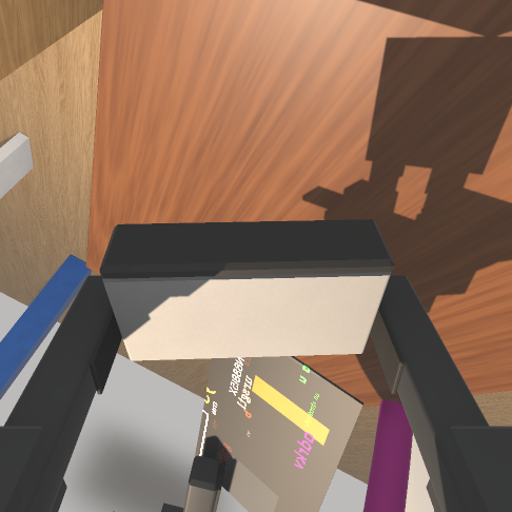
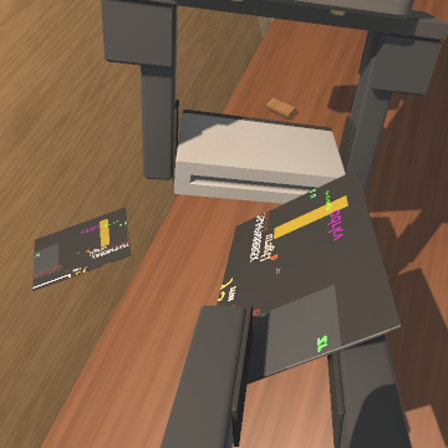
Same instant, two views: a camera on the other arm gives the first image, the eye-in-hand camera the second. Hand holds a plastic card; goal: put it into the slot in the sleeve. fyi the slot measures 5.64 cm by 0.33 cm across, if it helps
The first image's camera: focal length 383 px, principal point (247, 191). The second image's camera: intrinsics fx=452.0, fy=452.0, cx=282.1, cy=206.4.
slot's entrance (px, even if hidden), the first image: (246, 331)
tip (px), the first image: (285, 351)
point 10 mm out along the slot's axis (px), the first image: (246, 349)
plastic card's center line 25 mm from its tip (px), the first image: (270, 403)
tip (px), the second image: (294, 199)
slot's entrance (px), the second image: (261, 186)
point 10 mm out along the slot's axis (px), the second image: (263, 202)
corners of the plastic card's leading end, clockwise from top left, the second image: (239, 224), (353, 170), (354, 172), (240, 226)
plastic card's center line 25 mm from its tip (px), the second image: (293, 231)
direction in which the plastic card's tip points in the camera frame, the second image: [0.03, -0.46, 0.89]
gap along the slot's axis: 8.5 mm
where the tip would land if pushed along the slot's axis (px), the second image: (292, 185)
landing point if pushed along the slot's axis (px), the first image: (287, 336)
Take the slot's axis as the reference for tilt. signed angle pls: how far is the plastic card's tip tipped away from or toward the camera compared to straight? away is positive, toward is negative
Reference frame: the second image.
+16°
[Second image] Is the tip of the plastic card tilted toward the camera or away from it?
away
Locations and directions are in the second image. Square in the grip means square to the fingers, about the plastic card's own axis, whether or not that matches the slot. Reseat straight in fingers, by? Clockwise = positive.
+29°
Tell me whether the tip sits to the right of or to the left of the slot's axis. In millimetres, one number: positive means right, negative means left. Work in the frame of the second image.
+12.4
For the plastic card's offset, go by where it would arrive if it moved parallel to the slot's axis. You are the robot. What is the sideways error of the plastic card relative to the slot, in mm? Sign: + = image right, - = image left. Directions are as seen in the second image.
+12.4 mm
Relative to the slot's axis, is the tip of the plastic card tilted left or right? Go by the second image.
right
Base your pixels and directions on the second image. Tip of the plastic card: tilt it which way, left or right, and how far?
6° to the left
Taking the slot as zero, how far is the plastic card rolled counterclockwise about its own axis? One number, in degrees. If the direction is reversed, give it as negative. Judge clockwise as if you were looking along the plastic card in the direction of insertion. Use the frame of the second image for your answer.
+40
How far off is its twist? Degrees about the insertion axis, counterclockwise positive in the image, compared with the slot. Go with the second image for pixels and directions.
+40
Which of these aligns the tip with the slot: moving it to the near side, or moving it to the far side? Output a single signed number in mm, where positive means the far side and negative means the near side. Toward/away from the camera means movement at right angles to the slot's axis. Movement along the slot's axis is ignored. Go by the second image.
-1.8
